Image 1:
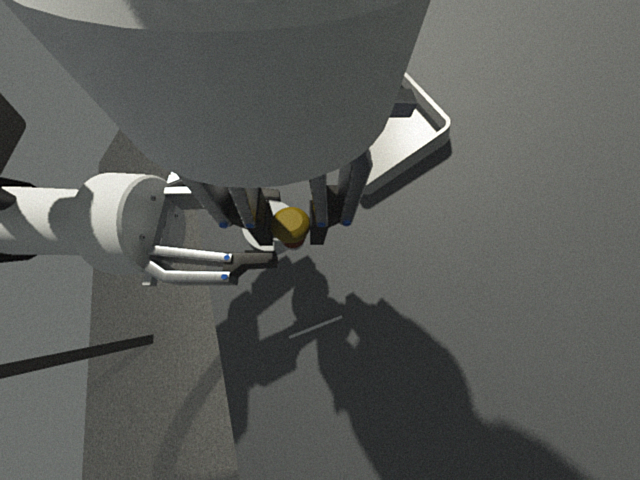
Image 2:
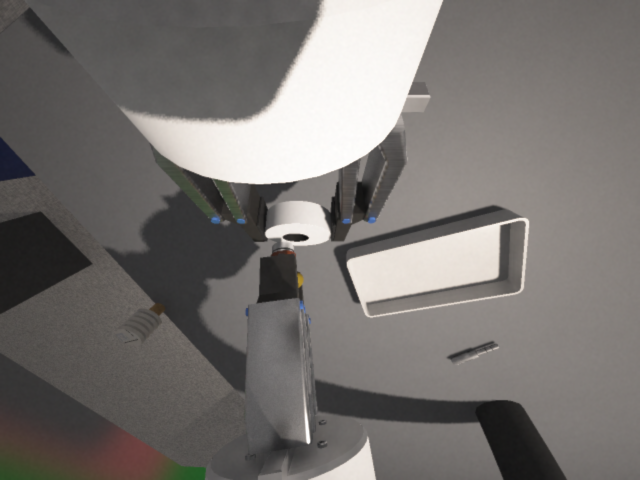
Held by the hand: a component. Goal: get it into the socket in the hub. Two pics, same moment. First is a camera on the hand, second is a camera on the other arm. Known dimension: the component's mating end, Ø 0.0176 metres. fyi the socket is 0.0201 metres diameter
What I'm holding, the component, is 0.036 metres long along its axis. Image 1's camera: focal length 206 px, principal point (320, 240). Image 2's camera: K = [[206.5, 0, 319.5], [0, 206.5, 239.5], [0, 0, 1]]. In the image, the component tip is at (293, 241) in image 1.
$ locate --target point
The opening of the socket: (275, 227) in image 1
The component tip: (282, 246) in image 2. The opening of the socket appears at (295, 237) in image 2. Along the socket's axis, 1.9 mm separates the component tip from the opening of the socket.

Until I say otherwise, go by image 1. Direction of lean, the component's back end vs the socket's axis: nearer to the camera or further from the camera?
Further

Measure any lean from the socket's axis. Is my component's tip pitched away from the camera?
No.

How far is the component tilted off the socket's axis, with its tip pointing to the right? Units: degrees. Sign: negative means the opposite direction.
10.7

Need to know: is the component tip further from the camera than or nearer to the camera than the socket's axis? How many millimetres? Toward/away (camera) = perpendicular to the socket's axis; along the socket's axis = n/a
Nearer, 10.7 mm
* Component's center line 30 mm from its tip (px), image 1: (290, 224)
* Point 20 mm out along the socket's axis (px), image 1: (275, 218)
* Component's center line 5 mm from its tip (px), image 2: (283, 251)
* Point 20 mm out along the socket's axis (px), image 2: (295, 264)
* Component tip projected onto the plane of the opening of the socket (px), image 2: (283, 244)
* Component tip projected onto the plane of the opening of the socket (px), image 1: (293, 242)

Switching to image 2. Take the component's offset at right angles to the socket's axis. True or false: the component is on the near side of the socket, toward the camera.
False
